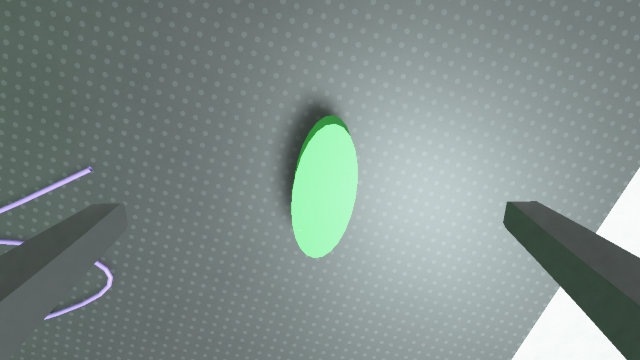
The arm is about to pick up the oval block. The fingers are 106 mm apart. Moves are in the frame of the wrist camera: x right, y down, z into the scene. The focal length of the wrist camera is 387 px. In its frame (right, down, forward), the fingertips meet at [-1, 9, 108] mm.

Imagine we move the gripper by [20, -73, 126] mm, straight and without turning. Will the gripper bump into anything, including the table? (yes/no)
no
